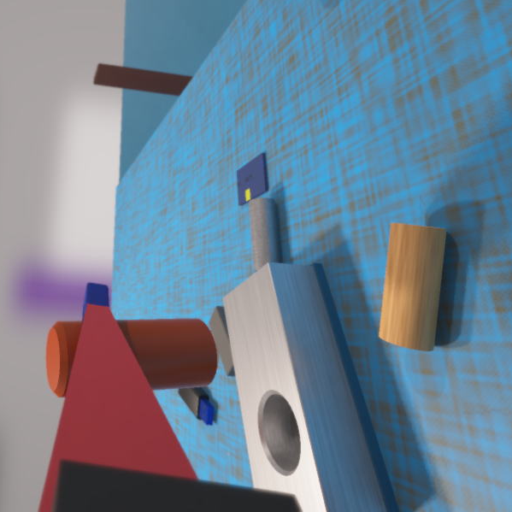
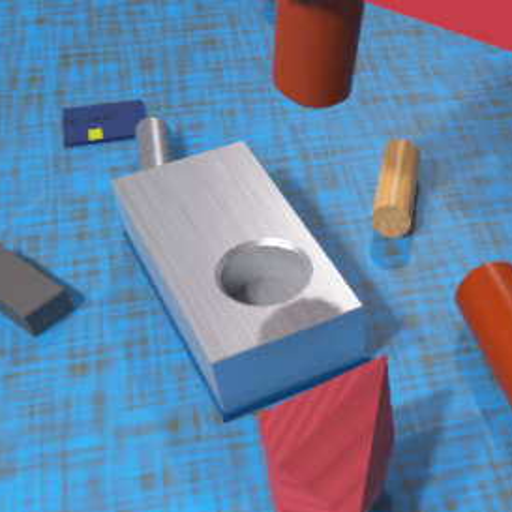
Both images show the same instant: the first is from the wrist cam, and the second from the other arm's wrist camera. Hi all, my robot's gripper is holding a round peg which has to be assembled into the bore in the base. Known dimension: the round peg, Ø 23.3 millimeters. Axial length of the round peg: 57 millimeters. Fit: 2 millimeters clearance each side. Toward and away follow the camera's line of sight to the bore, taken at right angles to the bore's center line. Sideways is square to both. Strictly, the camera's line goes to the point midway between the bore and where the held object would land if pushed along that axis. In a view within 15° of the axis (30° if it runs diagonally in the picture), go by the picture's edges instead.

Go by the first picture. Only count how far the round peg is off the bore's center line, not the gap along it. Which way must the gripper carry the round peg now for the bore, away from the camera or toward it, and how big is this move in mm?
Away from the camera, 26.2 mm.
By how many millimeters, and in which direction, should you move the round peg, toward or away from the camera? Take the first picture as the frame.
26.2 mm away from the camera
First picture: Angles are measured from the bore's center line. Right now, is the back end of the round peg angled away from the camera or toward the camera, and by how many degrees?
Toward the camera, 9 degrees
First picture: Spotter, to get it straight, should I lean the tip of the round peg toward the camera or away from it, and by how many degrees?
Toward the camera, 9°
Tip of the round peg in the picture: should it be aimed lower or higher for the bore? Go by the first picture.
lower
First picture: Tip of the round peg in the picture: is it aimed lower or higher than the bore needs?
higher
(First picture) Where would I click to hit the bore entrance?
(277, 431)
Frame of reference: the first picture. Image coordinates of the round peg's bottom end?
(203, 351)
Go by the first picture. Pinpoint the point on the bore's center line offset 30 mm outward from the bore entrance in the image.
(207, 428)
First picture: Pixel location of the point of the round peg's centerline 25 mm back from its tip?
(140, 354)
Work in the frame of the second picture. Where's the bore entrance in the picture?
(264, 271)
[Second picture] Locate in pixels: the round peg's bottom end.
(311, 87)
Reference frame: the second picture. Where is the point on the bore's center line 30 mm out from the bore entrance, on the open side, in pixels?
(250, 190)
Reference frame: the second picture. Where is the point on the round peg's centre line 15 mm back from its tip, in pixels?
(316, 39)
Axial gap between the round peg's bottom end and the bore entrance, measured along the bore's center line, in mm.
40.7 mm
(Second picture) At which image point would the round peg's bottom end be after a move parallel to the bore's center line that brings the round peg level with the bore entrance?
(321, 201)
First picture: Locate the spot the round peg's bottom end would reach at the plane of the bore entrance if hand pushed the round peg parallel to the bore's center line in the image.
(305, 357)
